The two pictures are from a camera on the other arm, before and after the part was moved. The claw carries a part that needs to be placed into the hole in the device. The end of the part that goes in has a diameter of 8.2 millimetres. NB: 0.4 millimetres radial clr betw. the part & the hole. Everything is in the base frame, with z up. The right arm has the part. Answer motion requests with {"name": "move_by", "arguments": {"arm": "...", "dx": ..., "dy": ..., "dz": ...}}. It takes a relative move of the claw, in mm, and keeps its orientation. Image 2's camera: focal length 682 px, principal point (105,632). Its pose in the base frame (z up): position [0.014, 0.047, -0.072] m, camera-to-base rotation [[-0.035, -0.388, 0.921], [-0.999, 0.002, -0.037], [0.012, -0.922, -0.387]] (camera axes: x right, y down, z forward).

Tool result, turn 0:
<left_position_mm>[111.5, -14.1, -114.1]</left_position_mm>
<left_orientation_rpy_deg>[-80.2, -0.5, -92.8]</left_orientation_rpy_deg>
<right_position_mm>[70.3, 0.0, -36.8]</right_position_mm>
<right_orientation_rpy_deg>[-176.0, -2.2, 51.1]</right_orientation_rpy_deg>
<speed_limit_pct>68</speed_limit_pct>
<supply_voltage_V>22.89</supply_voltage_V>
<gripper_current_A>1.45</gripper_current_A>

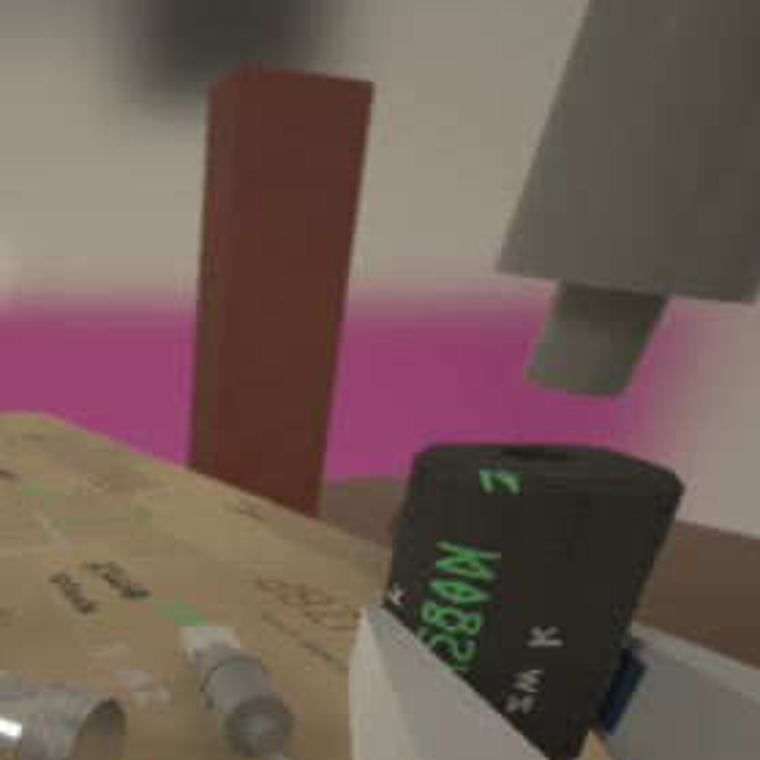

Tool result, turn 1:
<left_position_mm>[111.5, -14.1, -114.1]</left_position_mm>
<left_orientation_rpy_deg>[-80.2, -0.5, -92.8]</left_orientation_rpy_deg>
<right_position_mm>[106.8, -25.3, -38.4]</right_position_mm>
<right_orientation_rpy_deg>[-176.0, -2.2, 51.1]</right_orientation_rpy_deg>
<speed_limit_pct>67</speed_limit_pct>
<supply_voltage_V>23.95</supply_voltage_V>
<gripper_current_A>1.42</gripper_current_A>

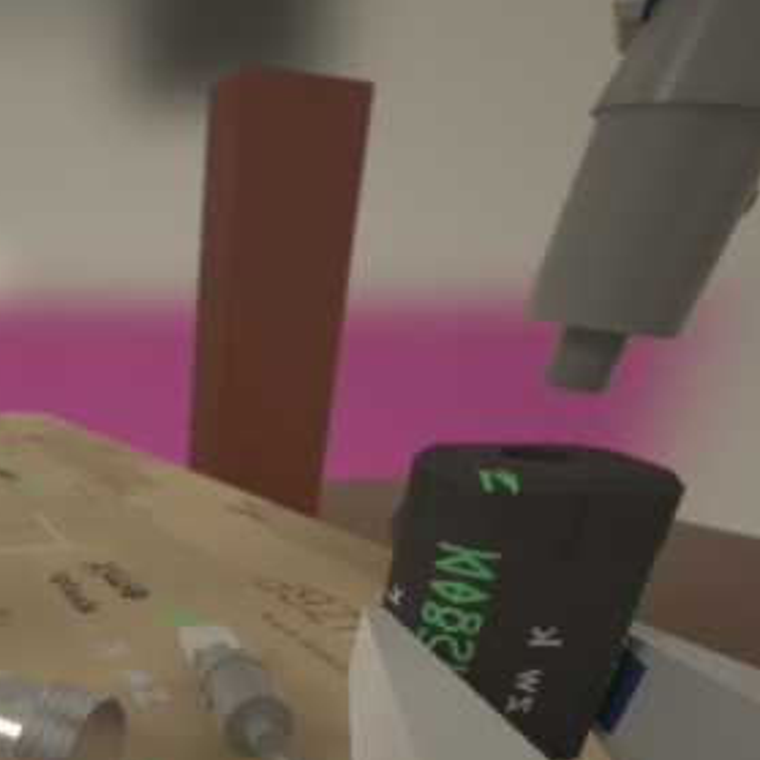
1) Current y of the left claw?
-14.1 mm
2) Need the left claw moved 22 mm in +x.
{"name": "move_by", "arguments": {"arm": "left", "dx": 22.0, "dy": 0.0, "dz": 0.0}}
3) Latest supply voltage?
23.95 V
